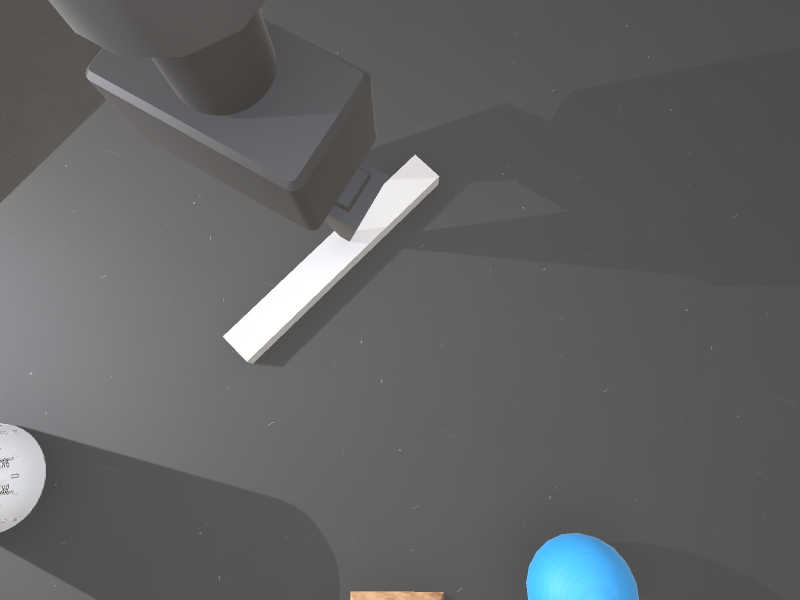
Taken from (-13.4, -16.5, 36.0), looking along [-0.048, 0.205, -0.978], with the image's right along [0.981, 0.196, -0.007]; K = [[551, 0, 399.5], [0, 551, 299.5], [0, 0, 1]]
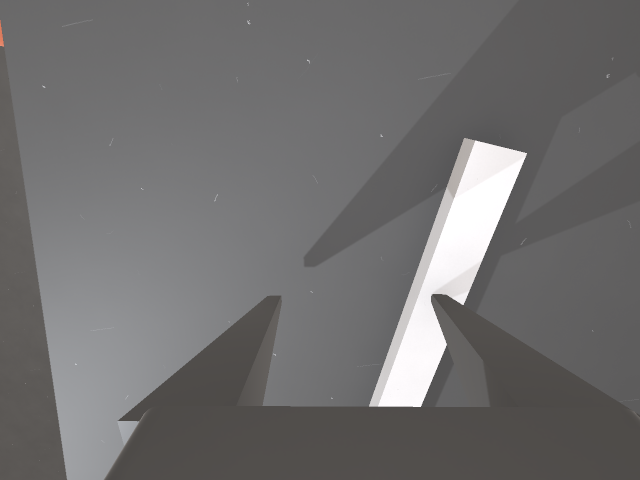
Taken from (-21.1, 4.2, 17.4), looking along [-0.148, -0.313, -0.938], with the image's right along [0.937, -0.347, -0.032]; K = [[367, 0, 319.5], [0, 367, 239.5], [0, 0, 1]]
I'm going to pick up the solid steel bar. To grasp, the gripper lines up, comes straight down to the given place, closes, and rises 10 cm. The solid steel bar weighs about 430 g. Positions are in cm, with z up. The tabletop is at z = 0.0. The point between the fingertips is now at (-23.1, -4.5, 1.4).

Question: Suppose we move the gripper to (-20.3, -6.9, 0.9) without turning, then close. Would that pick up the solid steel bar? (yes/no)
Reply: yes

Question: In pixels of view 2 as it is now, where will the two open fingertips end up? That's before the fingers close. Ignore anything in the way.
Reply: (349, 315) and (493, 315)

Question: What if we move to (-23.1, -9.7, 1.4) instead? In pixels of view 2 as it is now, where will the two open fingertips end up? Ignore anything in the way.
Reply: (318, 379) and (455, 379)

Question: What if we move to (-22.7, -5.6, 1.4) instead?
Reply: (296, 313) and (443, 312)

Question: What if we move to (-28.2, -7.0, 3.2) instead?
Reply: (199, 388) and (349, 388)
